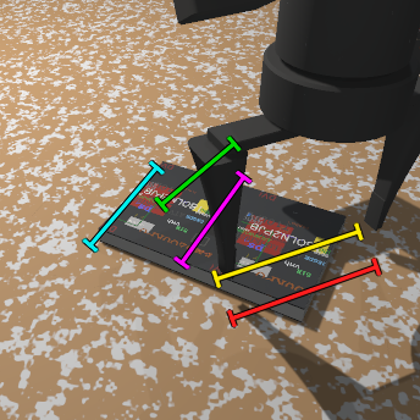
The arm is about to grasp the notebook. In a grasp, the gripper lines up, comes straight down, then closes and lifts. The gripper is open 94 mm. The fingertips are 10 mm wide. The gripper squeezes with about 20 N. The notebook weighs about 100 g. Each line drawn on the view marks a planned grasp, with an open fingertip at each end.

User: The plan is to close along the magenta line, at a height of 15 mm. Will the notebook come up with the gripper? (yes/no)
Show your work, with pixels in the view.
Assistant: Open fingertips: [181, 262] and [243, 177]
Way in: clear.
Between the pads: nothing. They close 3 mm short of it.
Answer: no
